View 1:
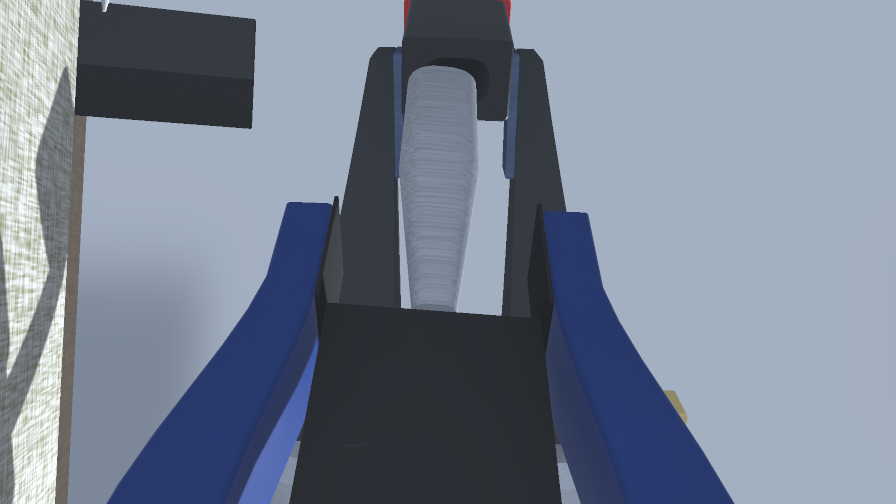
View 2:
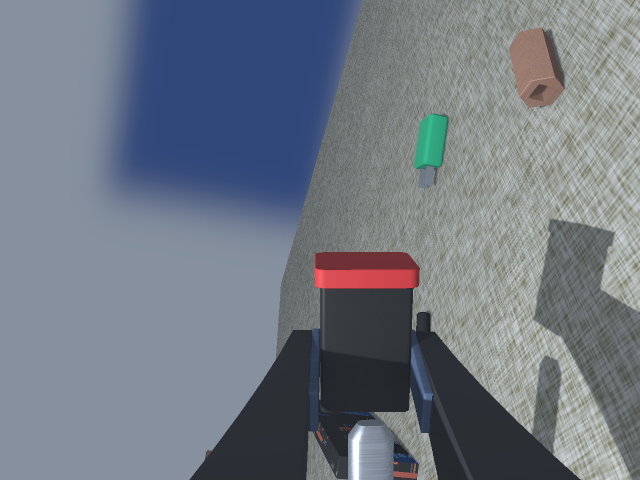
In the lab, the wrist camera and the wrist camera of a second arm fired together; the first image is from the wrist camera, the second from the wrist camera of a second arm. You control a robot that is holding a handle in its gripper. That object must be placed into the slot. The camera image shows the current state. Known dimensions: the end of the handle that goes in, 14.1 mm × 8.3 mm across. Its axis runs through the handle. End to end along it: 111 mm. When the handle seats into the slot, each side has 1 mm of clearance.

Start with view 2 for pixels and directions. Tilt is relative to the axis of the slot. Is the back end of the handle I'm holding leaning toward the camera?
Yes.

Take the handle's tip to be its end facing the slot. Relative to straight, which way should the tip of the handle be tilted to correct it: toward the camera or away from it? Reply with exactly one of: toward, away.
toward

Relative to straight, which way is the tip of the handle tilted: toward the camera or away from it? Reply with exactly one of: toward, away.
away

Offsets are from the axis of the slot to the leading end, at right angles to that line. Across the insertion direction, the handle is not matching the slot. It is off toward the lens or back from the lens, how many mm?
Back from the lens, 4.8 mm.

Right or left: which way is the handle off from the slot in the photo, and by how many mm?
Right, 2.7 mm
